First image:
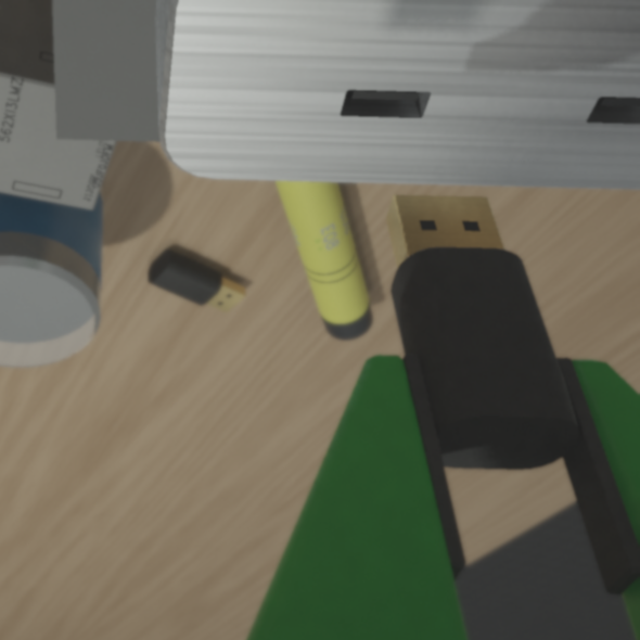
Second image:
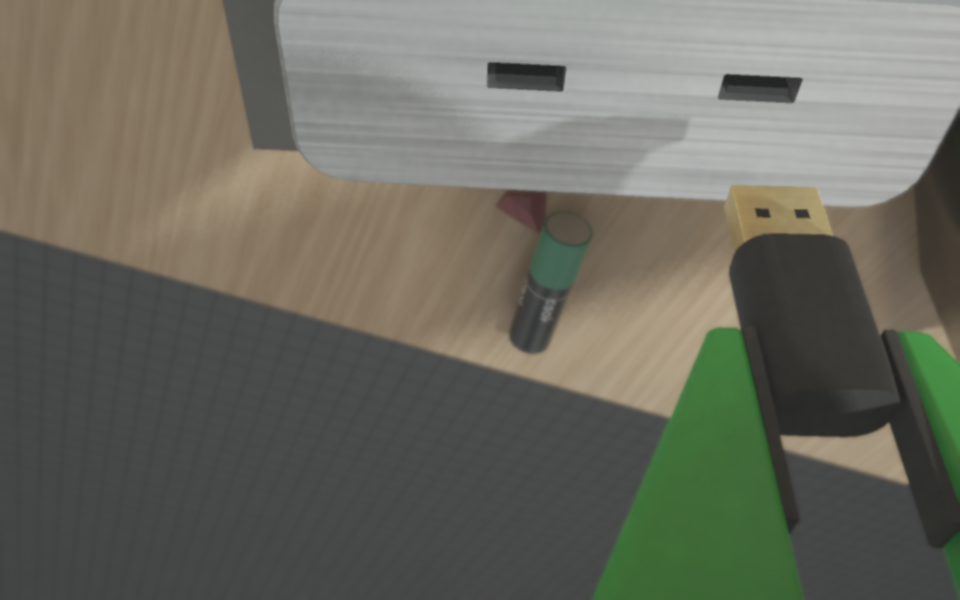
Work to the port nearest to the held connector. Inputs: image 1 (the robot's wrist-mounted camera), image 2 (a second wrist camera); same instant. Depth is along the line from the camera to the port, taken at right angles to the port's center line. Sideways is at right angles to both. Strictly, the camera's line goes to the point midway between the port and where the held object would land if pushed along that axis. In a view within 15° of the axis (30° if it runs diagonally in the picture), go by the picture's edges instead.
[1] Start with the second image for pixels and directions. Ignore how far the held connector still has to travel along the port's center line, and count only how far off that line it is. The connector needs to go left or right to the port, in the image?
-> Right
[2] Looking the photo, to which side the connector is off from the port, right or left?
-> Left
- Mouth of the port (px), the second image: (759, 88)
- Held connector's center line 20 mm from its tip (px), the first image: (469, 326)
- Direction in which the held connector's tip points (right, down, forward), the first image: [0.03, -0.77, 0.64]
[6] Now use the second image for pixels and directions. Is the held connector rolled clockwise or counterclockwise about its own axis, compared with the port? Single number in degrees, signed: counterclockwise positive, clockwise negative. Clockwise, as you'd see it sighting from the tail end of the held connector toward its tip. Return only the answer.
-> +1
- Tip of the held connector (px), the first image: (435, 207)
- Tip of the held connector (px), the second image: (769, 196)
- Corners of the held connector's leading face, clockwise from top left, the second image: (730, 183), (817, 185), (807, 208), (723, 207)
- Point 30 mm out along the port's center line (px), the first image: (425, 256)
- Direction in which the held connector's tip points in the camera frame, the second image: [0.03, -0.77, 0.64]
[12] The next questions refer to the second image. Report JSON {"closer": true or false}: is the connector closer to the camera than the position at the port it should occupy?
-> {"closer": false}
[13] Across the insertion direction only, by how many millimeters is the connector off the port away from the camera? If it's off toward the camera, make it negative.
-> +0.8 mm
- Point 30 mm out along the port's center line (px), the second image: (798, 219)
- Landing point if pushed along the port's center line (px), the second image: (743, 98)
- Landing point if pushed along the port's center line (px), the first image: (402, 93)
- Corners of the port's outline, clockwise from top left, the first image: (346, 89), (432, 91), (422, 118), (339, 116)
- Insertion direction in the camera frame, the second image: [0.04, -0.75, 0.66]
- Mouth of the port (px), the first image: (385, 104)
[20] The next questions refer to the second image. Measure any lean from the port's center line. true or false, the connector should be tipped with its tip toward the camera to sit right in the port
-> false
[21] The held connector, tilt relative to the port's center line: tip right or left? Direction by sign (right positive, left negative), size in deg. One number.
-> 0
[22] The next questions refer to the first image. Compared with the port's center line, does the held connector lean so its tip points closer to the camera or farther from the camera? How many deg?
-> 2° farther
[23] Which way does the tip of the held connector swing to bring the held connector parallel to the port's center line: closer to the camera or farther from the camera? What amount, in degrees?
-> 2° closer
